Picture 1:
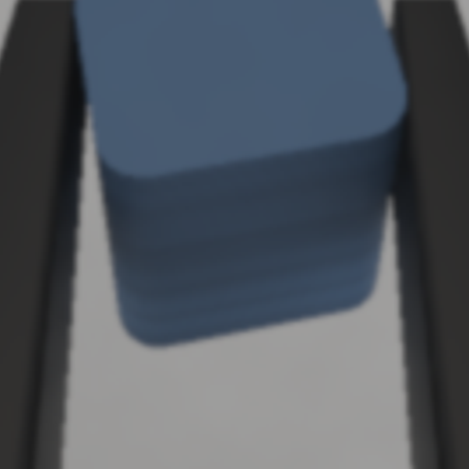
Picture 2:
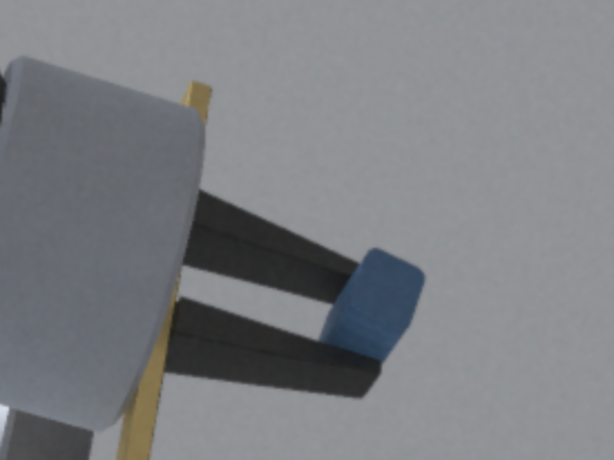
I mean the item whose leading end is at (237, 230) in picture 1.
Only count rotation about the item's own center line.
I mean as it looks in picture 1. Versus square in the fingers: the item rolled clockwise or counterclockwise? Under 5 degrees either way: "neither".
Counterclockwise
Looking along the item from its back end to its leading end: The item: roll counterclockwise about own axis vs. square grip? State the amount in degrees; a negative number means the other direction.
11
